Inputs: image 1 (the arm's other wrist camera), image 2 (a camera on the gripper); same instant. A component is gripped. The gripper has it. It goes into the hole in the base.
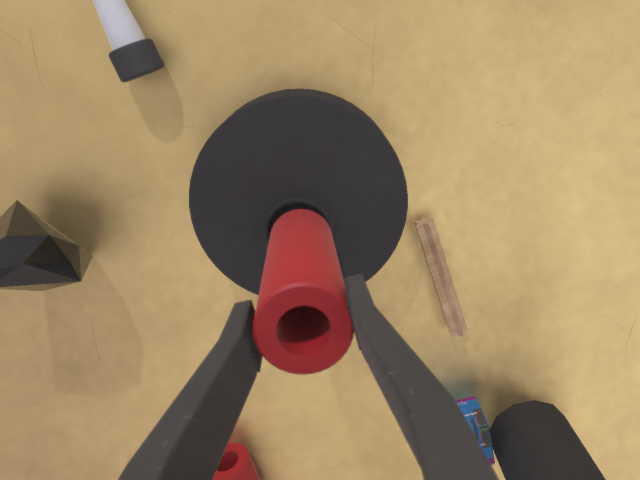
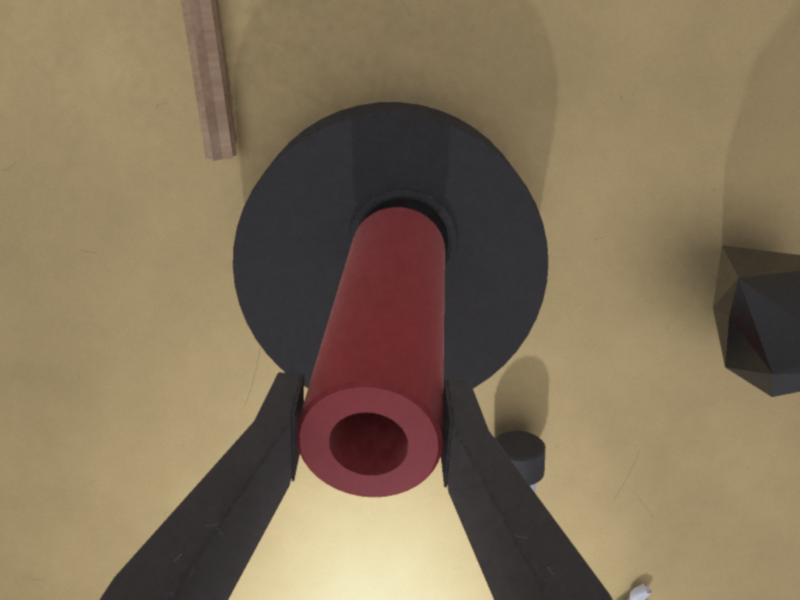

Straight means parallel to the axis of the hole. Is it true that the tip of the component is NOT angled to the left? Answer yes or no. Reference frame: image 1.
no
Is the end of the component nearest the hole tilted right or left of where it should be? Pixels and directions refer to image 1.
left
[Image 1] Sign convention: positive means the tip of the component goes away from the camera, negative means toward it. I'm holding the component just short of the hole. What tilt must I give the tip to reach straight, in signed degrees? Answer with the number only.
-7
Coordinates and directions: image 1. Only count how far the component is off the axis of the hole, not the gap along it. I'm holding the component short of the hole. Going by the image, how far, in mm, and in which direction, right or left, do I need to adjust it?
1.9 mm, left
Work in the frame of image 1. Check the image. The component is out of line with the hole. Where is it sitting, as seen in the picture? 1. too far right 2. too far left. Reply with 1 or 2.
1
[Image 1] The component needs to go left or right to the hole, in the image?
Left
